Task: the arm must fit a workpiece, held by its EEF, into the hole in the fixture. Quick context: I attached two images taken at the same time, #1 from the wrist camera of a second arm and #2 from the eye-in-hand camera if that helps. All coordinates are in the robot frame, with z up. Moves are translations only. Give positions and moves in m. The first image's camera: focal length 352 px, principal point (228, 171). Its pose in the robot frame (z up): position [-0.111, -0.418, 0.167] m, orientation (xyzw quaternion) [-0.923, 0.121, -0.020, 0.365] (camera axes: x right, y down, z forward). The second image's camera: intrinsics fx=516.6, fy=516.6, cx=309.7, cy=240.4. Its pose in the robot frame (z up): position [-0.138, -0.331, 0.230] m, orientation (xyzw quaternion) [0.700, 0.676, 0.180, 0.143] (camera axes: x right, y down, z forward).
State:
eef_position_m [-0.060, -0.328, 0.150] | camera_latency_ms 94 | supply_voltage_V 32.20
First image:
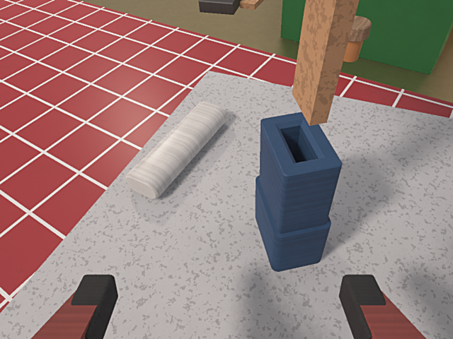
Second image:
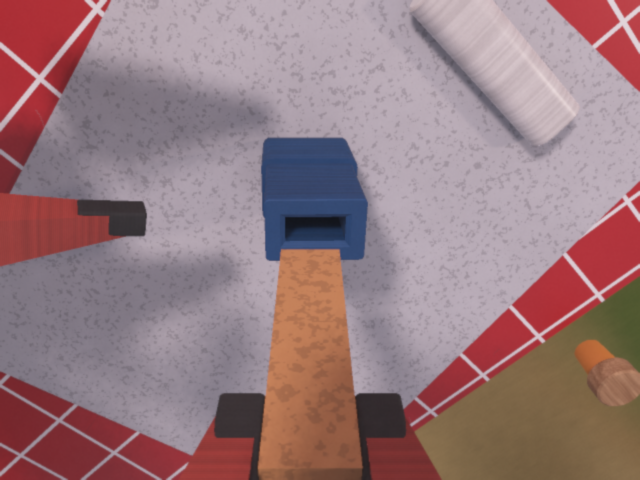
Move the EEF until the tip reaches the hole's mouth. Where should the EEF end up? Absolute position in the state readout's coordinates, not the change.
[-0.061, -0.325, 0.132]
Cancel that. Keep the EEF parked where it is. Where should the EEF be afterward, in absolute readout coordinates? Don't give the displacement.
[-0.060, -0.328, 0.150]
